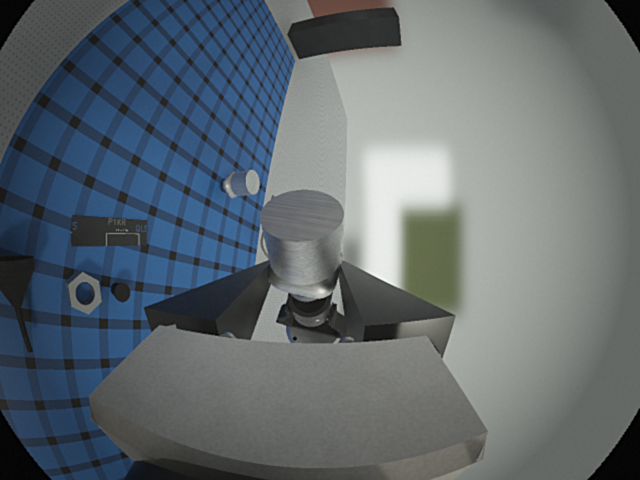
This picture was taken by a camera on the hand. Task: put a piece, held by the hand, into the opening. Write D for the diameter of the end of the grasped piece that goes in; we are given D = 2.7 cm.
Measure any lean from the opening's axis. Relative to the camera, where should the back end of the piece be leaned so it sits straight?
Toward the camera
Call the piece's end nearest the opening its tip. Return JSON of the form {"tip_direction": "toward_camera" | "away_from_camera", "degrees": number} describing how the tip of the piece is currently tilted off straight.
{"tip_direction": "toward_camera", "degrees": 8}
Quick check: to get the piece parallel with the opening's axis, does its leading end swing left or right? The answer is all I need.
right
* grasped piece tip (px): (306, 286)
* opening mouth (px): (309, 296)
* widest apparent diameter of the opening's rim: 34 px
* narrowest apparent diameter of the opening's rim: 31 px
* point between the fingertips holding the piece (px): (305, 268)
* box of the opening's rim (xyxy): [292, 281, 326, 312]
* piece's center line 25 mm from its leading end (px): (305, 264)
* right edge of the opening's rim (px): (325, 293)
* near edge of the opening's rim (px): (312, 312)
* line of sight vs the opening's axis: 23°
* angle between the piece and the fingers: 58°
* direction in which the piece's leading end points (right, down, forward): [0.00, 0.74, 0.67]
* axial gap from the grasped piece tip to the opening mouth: 19.9 mm
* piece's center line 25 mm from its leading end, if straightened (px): (303, 269)
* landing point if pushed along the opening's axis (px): (309, 296)
